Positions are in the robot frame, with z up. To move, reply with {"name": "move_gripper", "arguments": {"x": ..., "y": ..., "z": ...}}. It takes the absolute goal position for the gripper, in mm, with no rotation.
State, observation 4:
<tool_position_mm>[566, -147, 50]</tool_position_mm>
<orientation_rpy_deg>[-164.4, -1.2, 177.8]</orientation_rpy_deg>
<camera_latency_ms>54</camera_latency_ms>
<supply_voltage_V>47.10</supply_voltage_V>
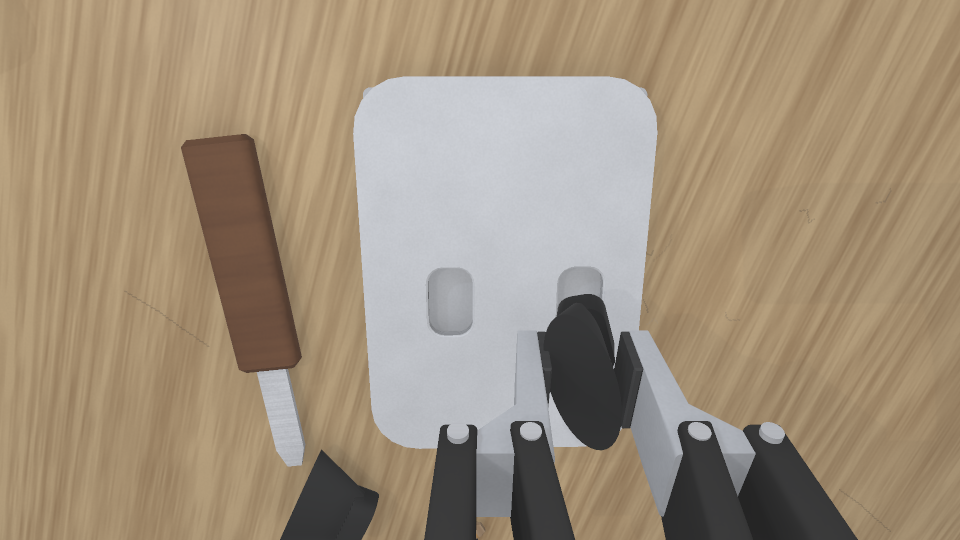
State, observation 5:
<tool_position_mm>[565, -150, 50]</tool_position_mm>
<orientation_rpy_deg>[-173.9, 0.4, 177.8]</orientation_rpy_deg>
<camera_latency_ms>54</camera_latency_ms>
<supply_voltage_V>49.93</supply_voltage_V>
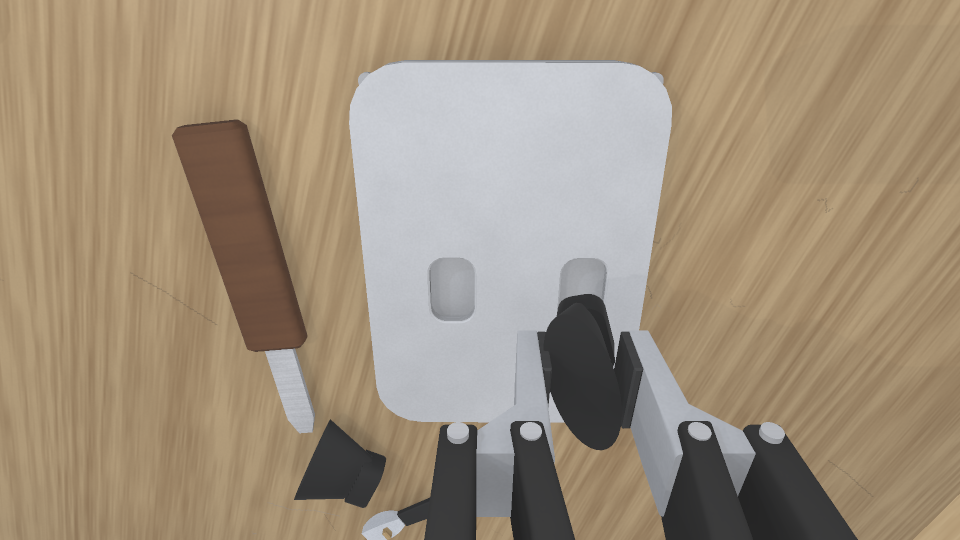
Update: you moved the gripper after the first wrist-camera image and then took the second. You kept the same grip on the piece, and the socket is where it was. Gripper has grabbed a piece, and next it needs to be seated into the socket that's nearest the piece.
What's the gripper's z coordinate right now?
50 mm
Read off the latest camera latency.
54 ms
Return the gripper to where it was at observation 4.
{"name": "move_gripper", "arguments": {"x": 566, "y": -147, "z": 50}}
